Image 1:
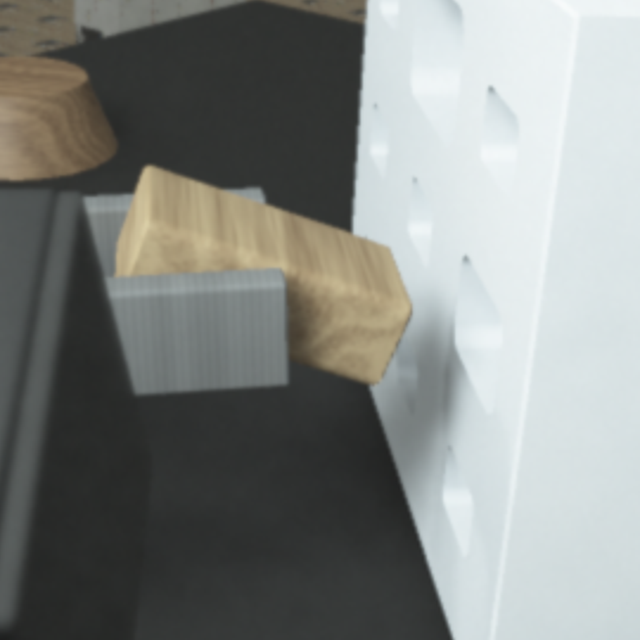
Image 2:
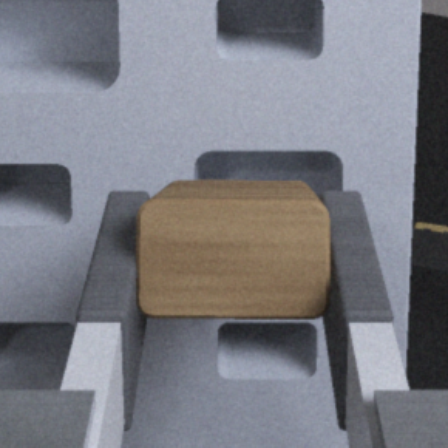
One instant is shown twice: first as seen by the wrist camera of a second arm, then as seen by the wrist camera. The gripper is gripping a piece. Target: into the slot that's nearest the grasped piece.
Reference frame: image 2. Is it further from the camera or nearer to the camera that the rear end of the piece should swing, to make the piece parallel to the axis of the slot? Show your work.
If it were straight, the piece would be seen about 25° from end-on
It's seen about 6° from end-on
Its rear end leans 25 - 6 = 19° nearer to the camera, so its tip points further from the camera
Final answer: further
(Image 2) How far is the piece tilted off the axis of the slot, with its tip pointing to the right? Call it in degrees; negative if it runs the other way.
0
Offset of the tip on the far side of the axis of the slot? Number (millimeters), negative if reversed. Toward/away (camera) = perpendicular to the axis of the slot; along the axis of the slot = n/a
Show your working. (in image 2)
Image 2: tip at (238, 225), slot at (268, 194)
Image 1: tip at (384, 314), slot at (476, 332)
Let g be the gap along the axis, d the offset away from image 2's camera, and s the offset to the right in image 2
s ≈ -5.9 mm
In image 2 it looks 4.9 mm out along the axis: 0.4 g + 0.92 d + 0.03 s = 4.9
In image 1 it looks 15.5 mm out along the axis: 0.97 g + 0.11 d - 0.23 s = 15.5
Solving: g = 14.7 mm, d = -0.9 mm
Final answer: -0.9
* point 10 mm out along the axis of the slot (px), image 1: (418, 333)
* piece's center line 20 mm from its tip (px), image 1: (274, 279)
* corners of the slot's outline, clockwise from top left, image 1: (462, 247), (504, 322), (491, 424), (452, 341)
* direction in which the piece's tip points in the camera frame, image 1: [0.92, 0.29, 0.28]
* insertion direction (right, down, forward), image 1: [0.99, -0.01, 0.16]
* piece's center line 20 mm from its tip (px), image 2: (236, 238)
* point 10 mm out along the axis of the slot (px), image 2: (270, 216)
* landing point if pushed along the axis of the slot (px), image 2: (237, 192)
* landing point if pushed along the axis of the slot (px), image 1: (469, 313)
